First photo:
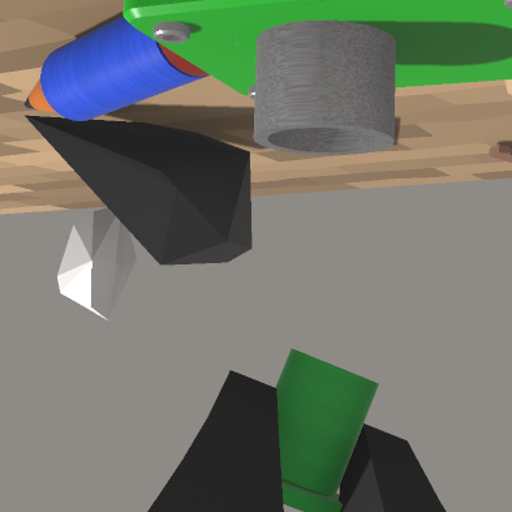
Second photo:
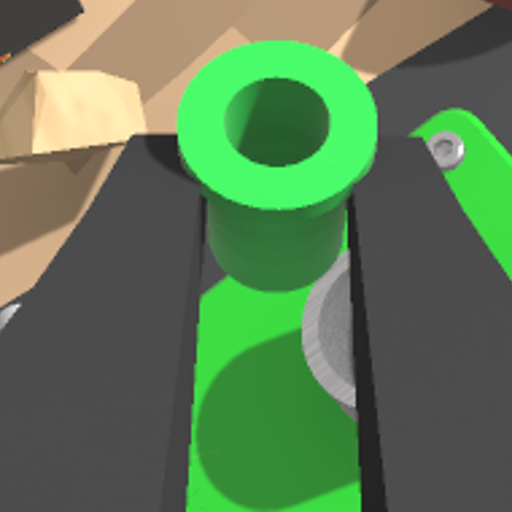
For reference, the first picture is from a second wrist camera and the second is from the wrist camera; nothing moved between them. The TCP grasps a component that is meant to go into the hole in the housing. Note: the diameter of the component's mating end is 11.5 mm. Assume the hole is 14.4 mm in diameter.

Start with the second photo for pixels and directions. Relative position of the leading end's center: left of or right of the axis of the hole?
left
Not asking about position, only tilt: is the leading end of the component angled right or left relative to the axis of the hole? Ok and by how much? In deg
20° left
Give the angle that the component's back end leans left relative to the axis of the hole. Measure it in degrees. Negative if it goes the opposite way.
-20
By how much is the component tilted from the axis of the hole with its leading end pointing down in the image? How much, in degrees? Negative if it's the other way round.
5
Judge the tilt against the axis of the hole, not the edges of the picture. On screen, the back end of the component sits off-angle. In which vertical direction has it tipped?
Up
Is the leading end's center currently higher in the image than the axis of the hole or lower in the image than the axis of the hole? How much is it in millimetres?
2.9 mm lower
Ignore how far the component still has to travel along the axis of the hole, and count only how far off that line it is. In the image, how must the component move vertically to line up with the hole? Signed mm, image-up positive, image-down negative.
+2.9 mm
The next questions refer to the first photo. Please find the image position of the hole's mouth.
(323, 140)
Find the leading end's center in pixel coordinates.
(335, 365)
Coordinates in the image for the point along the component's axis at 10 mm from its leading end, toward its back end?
(304, 443)
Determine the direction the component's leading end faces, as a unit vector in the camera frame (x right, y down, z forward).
[0.37, -0.92, 0.12]
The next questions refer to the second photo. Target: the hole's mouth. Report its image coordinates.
(386, 320)
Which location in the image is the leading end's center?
(276, 230)
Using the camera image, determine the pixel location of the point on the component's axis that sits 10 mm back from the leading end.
(276, 166)
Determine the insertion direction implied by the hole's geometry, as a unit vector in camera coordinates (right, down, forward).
[0.34, 0.59, 0.74]
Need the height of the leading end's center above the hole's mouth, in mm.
28.4
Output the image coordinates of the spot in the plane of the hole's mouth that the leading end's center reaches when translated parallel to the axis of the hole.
(374, 350)
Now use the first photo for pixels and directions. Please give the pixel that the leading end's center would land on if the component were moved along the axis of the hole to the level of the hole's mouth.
(340, 136)
